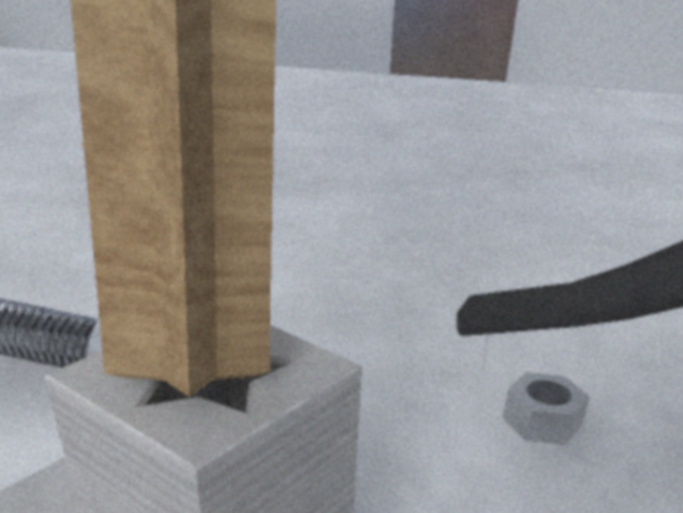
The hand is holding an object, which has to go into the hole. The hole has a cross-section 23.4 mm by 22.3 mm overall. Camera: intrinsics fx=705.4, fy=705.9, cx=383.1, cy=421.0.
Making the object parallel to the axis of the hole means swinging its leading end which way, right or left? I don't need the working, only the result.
Right
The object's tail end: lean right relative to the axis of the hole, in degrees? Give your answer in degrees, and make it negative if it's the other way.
+4
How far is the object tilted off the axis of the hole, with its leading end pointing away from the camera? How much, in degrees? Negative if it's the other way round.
-10
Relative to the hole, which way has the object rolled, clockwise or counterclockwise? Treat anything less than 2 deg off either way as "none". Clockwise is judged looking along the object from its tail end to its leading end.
Clockwise
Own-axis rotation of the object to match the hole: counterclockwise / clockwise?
Counterclockwise
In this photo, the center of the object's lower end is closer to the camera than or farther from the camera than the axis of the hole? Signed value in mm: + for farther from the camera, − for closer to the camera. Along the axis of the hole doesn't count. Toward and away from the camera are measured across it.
-2
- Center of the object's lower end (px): (189, 368)
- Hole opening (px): (209, 369)
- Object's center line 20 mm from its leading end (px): (184, 230)
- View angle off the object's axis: 68 deg
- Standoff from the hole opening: 2 mm
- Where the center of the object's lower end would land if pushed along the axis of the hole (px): (190, 379)
